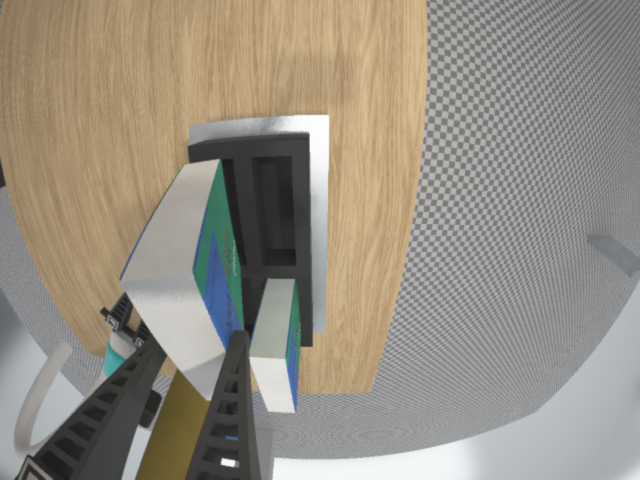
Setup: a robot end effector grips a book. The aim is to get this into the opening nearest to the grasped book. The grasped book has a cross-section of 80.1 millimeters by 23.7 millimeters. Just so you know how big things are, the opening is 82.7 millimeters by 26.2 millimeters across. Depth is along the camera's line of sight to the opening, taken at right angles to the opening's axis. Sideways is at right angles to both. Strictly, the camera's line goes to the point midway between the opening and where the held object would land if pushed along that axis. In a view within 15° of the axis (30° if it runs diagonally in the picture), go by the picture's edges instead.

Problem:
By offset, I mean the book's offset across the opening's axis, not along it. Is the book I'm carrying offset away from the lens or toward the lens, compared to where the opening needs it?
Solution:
It's offset toward the lens.
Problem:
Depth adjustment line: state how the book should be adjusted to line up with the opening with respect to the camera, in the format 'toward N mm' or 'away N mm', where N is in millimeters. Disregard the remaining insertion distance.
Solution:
away 3.2 mm
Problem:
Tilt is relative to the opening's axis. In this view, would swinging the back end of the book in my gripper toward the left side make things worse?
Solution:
No
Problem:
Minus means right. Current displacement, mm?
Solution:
3.5 mm
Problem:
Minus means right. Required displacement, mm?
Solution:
-3.5 mm
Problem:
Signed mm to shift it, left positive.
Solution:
-3.5 mm
